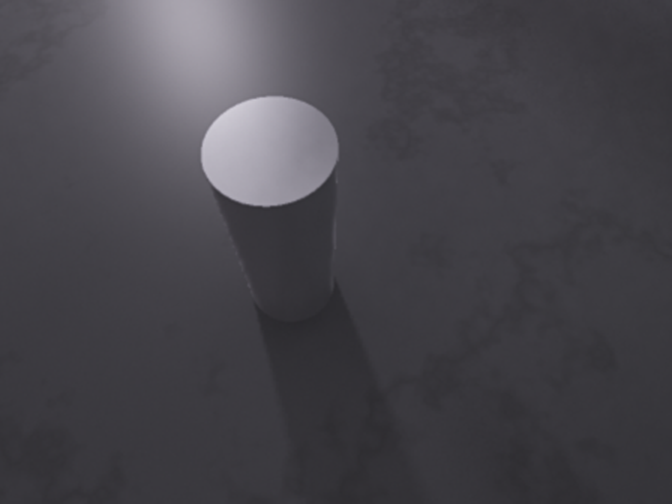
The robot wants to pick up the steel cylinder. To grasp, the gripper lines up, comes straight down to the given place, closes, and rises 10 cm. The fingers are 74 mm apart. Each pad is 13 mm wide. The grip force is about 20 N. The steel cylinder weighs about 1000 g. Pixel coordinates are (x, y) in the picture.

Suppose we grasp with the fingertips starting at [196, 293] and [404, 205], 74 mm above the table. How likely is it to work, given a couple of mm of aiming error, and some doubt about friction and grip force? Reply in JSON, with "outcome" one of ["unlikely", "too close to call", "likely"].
{"outcome": "unlikely"}
